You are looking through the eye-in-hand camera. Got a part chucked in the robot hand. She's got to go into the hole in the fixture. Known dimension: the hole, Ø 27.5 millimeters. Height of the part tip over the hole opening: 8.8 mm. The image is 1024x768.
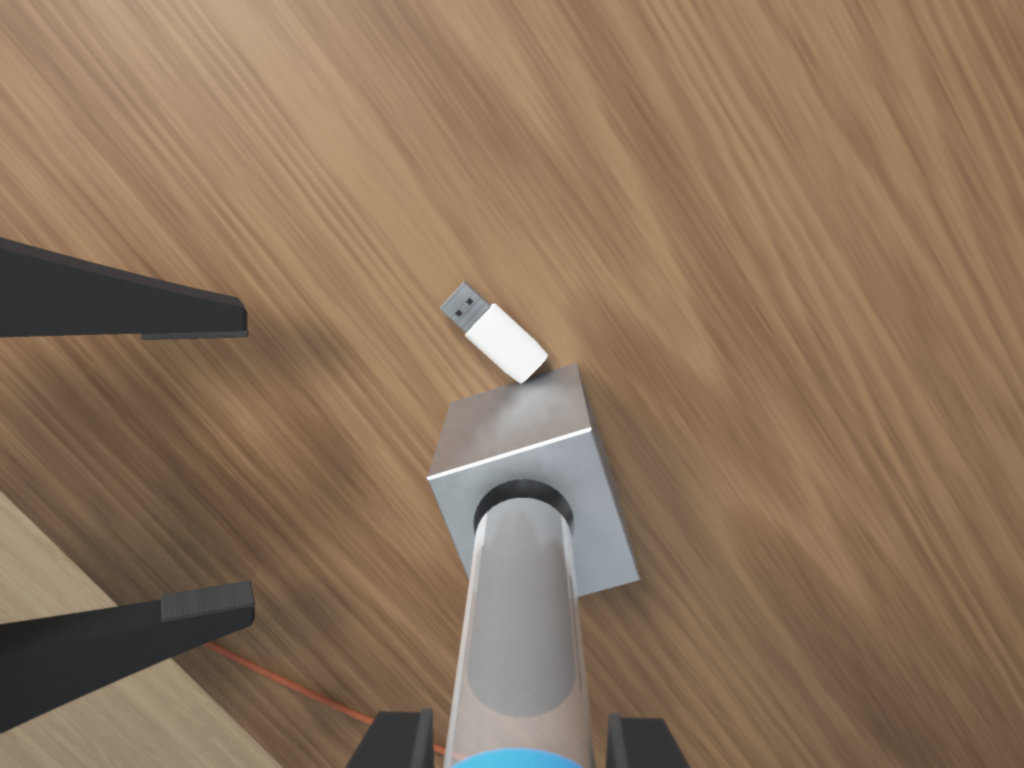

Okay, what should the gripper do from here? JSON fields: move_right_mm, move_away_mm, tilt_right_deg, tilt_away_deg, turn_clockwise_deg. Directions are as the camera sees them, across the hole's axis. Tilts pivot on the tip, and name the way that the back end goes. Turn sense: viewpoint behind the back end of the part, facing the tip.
{"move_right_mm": 0.1, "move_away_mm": 0.9, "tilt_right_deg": 0, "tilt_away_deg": 0, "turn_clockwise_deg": 0}
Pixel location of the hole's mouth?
(523, 525)
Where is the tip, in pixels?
(523, 538)
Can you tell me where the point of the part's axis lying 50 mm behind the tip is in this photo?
(521, 671)
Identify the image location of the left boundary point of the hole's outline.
(473, 524)
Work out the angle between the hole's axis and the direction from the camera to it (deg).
29°
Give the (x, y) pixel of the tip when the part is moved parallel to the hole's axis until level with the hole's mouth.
(523, 522)
